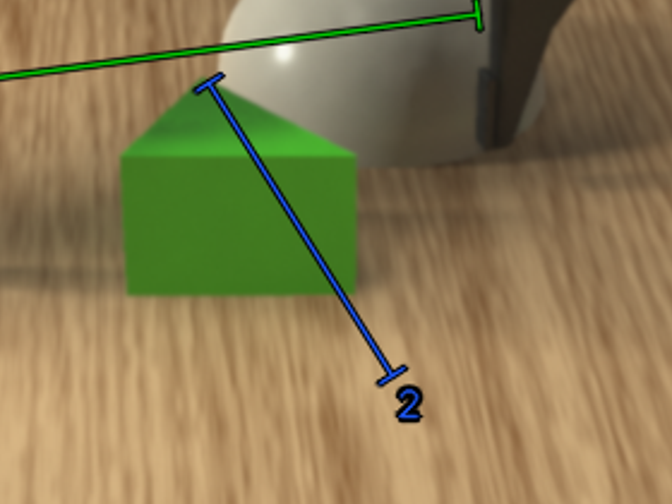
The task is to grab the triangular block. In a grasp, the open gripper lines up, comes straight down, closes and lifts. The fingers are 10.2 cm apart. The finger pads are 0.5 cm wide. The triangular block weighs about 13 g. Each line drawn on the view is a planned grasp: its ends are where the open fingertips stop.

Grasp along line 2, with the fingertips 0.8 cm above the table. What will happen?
It's held firmly, and lifts cleanly.
